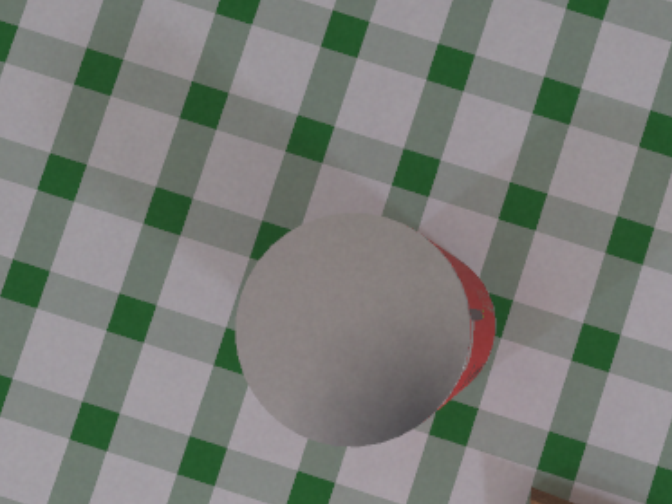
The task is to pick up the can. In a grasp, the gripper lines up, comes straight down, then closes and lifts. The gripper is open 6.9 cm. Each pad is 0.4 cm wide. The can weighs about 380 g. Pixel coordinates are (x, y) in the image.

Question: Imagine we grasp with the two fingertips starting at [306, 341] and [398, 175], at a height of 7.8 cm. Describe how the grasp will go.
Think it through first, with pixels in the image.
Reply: Way in: a finger hits the can at [275, 349].
Answer: A finger hits the can on the way in.
